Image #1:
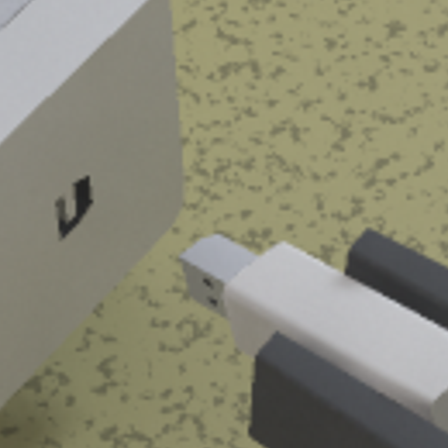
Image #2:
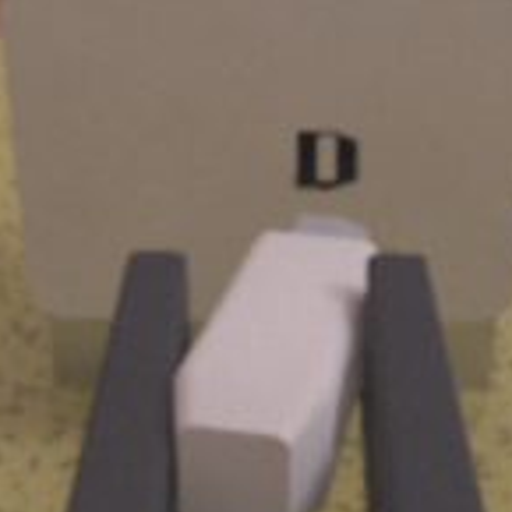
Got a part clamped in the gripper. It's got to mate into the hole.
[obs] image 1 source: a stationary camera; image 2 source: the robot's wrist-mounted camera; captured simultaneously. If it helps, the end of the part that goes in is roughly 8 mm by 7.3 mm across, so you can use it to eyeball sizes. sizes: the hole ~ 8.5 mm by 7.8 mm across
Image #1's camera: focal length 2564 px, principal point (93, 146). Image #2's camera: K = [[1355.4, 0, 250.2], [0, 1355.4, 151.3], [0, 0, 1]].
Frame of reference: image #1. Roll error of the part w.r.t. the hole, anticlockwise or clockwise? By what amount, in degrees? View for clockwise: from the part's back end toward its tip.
0°
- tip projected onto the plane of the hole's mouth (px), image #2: (327, 147)
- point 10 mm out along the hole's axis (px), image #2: (329, 202)
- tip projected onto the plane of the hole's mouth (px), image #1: (73, 196)
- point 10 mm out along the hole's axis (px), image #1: (129, 233)
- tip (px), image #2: (334, 250)
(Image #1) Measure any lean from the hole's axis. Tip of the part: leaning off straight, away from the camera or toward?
Away
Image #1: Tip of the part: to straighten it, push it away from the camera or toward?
Toward
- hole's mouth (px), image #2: (327, 160)
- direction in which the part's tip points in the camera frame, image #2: [0.21, -0.29, 0.93]
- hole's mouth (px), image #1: (74, 205)
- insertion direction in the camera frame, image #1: [-0.79, -0.39, 0.46]
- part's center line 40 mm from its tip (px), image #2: (259, 421)
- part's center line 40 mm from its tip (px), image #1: (404, 378)
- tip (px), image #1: (202, 262)
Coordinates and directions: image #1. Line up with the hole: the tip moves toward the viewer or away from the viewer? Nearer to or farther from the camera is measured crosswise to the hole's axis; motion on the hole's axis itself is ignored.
away
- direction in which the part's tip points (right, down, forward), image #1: [-0.63, -0.34, 0.70]
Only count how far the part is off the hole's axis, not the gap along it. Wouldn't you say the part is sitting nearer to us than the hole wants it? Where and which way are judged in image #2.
Yes
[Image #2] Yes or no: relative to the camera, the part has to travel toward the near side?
No
